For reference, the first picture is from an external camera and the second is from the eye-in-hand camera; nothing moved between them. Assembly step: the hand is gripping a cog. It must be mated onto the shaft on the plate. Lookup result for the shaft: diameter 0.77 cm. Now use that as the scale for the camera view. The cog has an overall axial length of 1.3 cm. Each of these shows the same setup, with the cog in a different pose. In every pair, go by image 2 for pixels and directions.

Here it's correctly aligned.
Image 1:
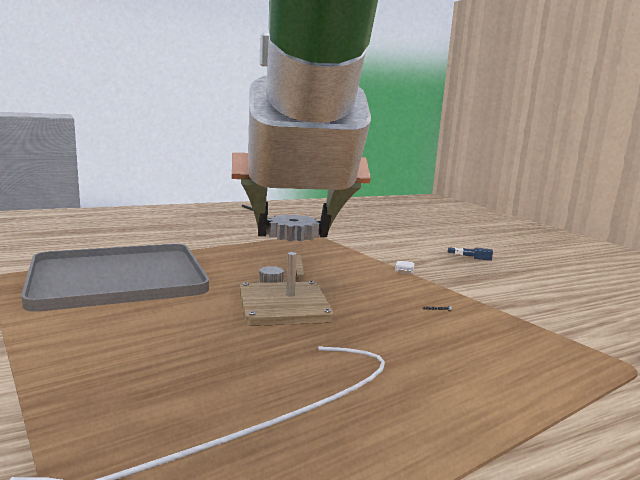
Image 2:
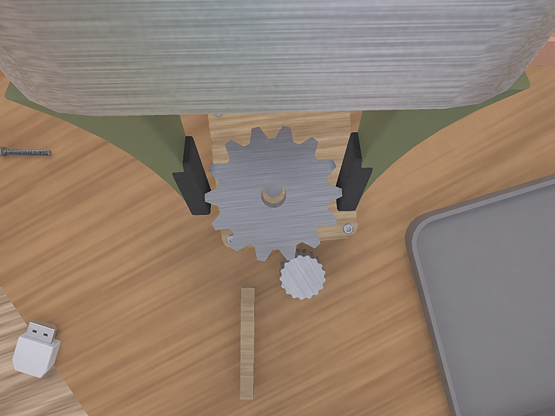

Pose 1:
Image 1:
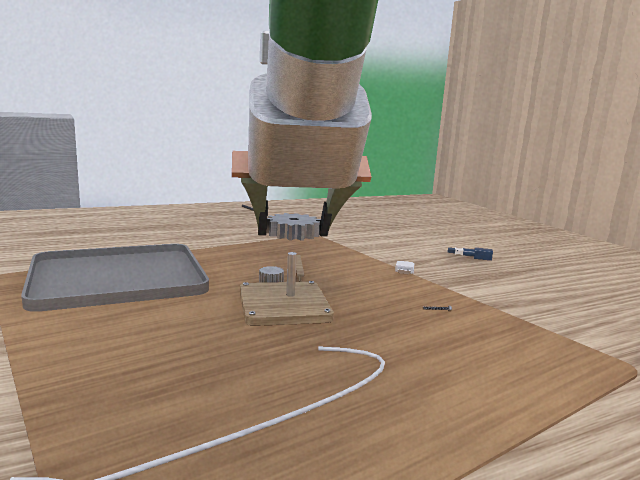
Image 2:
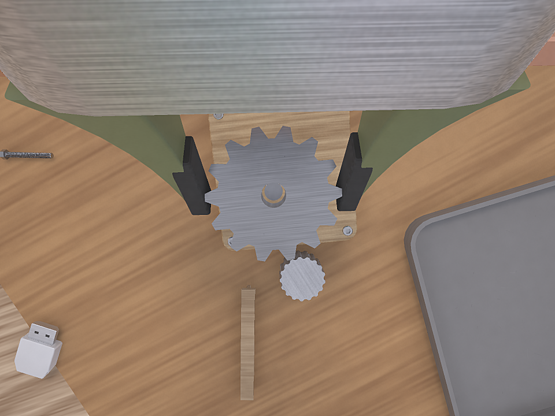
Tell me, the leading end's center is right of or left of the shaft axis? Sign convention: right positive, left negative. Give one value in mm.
-0.1
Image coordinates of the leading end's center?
x=273, y=191
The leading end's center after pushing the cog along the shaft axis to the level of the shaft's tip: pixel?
x=273, y=188
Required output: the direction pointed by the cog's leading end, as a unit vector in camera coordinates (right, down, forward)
[-0.02, -0.13, 0.99]

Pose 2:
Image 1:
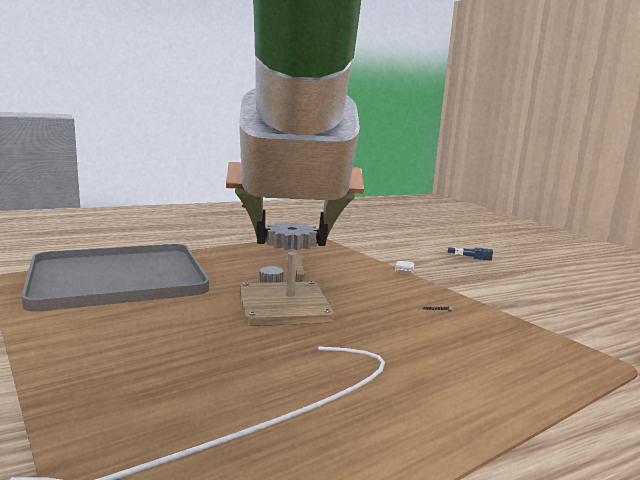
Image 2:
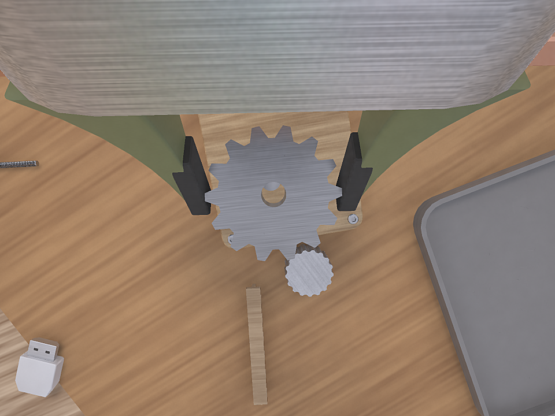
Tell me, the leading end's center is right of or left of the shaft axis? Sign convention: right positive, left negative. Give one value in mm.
1.0
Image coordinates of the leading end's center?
x=273, y=191
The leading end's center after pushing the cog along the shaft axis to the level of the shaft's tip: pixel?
x=273, y=189
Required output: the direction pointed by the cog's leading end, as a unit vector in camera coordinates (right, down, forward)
[-0.03, -0.11, 0.99]

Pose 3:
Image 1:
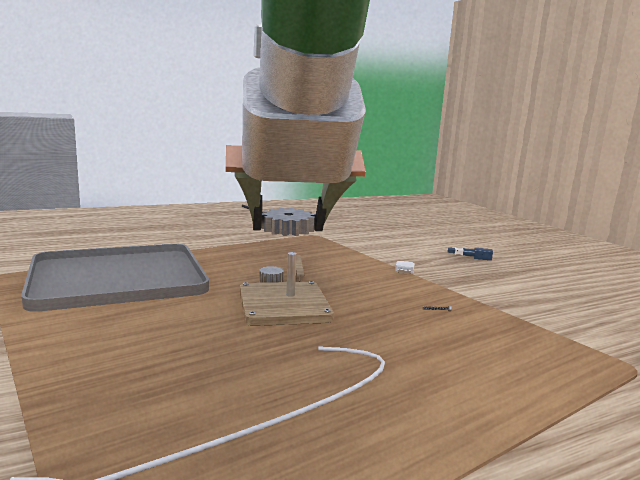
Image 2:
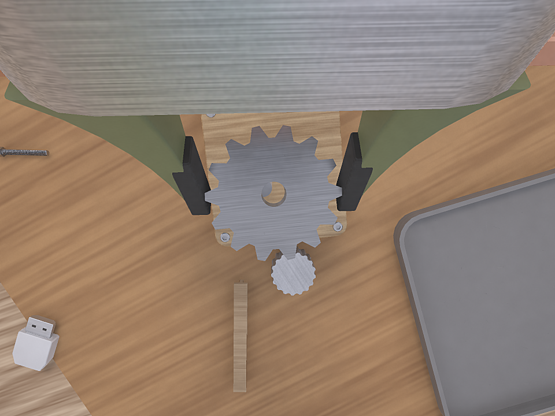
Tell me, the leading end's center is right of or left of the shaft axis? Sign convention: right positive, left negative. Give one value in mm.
4.4
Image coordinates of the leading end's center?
x=273, y=191
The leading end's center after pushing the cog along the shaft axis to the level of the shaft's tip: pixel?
x=273, y=186
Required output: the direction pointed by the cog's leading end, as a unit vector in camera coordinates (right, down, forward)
[-0.03, -0.10, 0.99]

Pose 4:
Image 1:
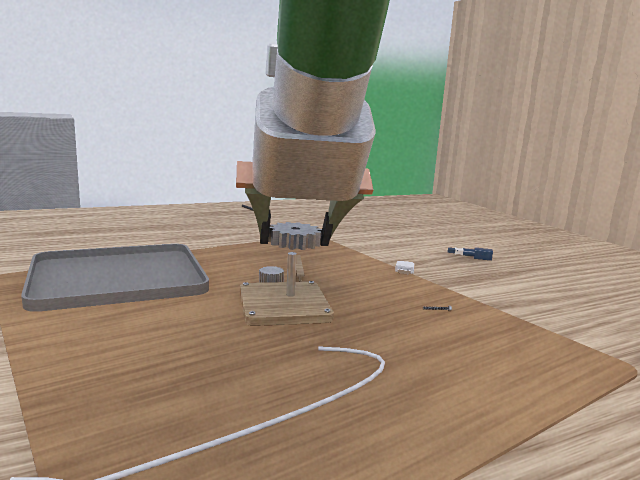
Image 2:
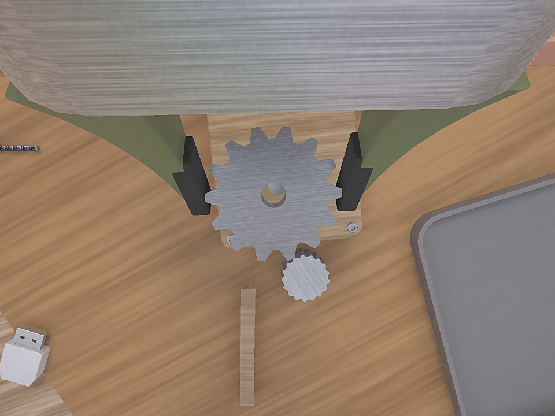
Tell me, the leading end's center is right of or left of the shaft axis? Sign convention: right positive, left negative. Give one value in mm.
-1.8
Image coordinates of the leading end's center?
x=273, y=191
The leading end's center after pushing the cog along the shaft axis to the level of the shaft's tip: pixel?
x=272, y=189
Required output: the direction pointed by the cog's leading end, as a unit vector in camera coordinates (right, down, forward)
[-0.02, -0.13, 0.99]

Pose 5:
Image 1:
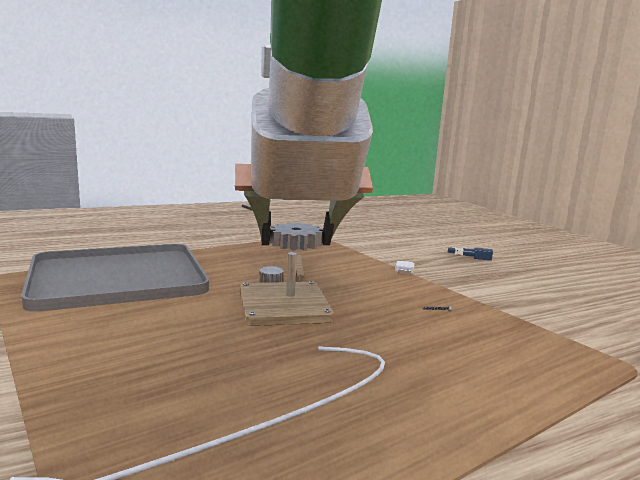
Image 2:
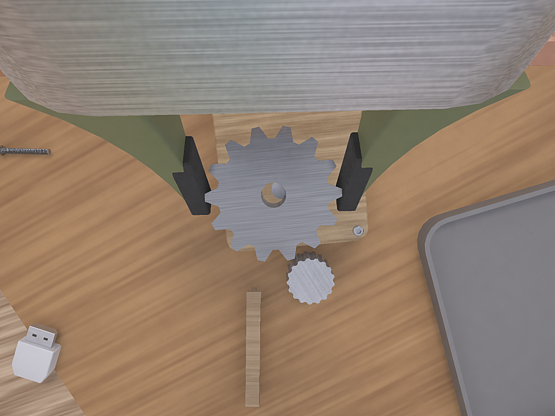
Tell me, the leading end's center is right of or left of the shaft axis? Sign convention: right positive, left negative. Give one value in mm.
-3.0
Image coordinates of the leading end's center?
x=273, y=191
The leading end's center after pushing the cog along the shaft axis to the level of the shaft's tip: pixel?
x=273, y=189
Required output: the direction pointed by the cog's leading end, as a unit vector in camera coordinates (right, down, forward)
[-0.02, -0.13, 0.99]
